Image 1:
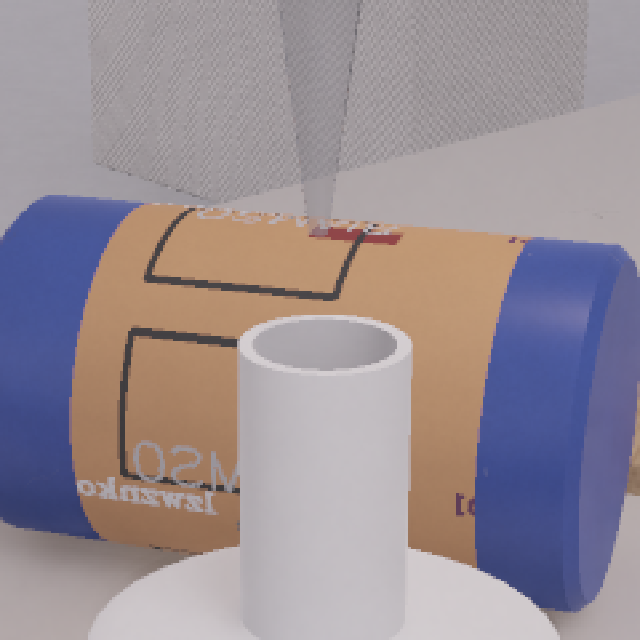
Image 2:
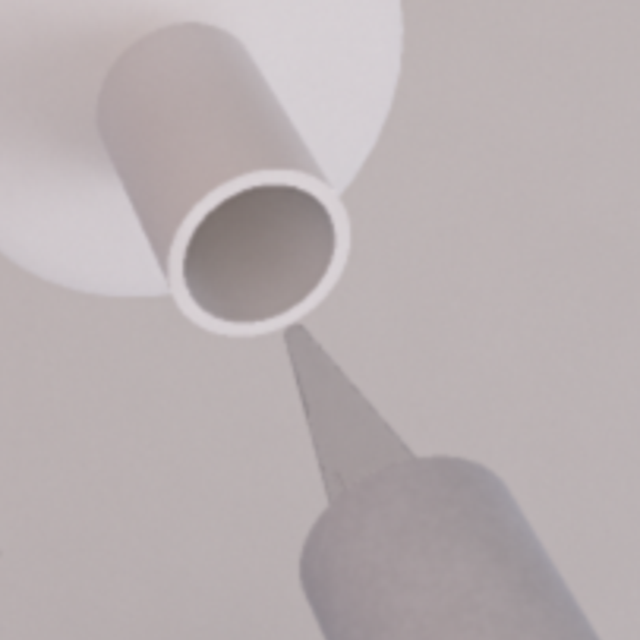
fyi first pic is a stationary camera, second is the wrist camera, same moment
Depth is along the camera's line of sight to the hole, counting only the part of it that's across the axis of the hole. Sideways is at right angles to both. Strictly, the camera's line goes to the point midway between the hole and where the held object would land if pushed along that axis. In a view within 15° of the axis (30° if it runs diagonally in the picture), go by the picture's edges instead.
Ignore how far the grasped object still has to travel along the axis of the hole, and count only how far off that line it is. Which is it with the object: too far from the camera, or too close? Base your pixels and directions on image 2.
Too far from the camera, 1 mm.

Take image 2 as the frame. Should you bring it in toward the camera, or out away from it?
In toward the camera

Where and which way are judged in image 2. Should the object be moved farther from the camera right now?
No
